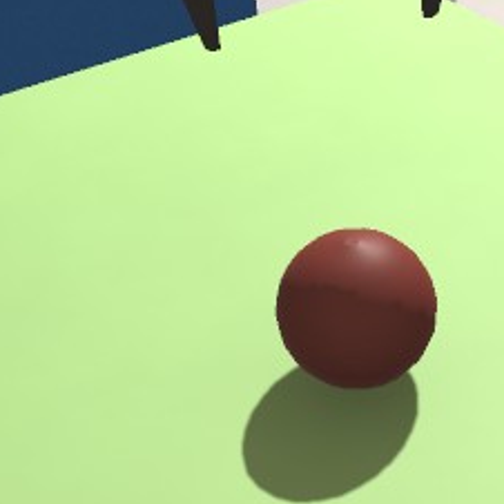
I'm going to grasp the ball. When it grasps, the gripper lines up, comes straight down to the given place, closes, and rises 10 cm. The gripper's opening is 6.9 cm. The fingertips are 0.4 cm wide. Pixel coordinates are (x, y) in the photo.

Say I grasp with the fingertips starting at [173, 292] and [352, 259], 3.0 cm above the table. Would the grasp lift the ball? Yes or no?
No
